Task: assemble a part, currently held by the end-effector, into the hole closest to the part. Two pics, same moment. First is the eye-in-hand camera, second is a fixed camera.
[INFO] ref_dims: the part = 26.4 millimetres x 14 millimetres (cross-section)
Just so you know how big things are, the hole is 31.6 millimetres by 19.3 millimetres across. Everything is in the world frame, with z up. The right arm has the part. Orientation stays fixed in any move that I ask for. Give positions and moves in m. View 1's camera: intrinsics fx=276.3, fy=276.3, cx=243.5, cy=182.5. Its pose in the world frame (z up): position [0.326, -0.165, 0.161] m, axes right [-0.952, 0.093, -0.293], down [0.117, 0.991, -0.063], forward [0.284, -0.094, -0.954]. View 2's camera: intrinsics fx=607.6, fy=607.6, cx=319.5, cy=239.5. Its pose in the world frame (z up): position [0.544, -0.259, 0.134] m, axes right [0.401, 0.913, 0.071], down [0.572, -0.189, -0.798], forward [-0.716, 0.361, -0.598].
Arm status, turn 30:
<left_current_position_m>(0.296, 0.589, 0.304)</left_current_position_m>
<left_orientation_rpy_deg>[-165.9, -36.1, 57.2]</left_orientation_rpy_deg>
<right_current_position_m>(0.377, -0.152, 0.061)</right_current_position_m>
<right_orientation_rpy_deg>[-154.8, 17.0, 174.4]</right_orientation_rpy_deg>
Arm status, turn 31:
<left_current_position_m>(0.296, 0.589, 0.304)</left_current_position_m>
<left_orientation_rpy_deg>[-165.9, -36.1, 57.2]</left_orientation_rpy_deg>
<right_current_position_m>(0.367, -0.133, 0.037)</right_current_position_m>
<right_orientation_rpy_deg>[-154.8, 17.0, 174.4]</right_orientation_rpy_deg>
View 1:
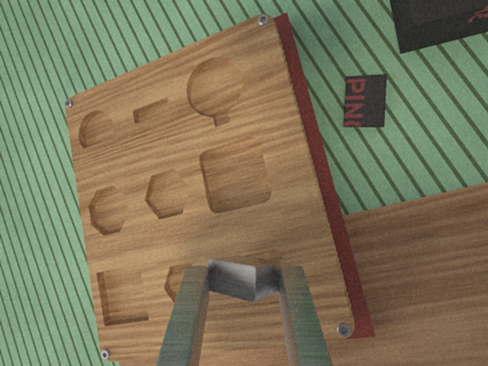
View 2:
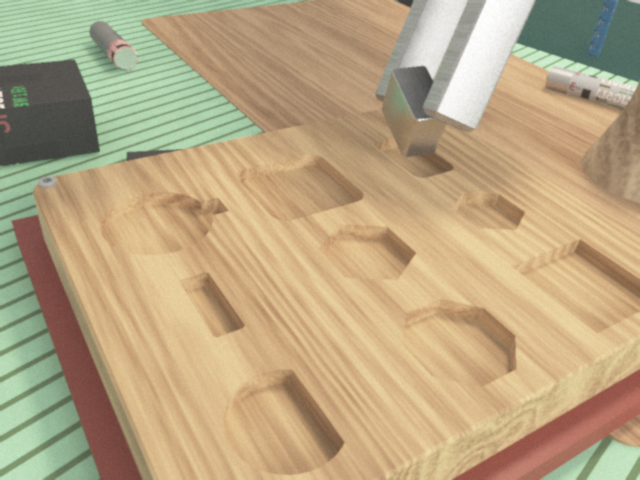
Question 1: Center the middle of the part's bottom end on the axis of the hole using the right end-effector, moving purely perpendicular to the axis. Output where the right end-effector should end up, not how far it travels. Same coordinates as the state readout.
(0.370, -0.131, 0.037)
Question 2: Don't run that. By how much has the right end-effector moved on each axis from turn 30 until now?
(-0.010, 0.019, -0.024)
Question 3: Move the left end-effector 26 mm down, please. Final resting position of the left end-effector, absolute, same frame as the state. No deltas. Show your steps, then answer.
Now at (0.296, 0.589, 0.304)
Move by (0.000, 0.000, -0.026)
x: 0.296 + 0.000 = 0.296
y: 0.589 + 0.000 = 0.589
z: 0.304 - 0.026 = 0.278
Answer: (0.296, 0.589, 0.278)
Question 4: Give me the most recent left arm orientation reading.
[-165.9, -36.1, 57.2]
